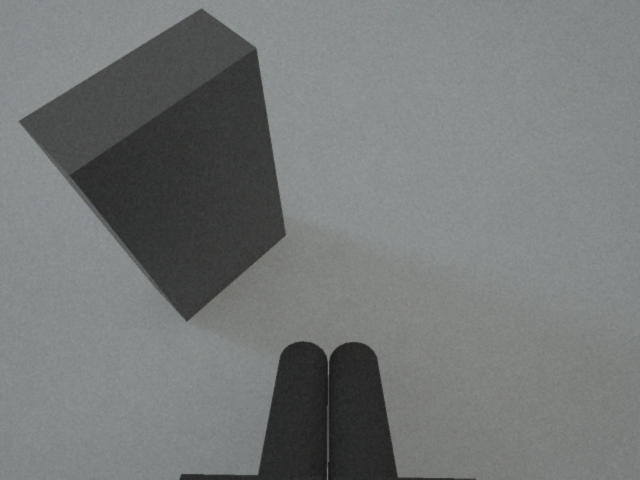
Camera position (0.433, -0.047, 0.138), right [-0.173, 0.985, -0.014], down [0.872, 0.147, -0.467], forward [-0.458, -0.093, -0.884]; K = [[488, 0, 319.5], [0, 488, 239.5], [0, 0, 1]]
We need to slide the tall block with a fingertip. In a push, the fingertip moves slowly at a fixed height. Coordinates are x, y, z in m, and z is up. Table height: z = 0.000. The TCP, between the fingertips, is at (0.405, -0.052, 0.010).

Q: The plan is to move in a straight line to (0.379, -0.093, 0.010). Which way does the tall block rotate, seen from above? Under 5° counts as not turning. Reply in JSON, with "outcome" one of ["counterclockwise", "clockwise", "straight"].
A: {"outcome": "clockwise"}
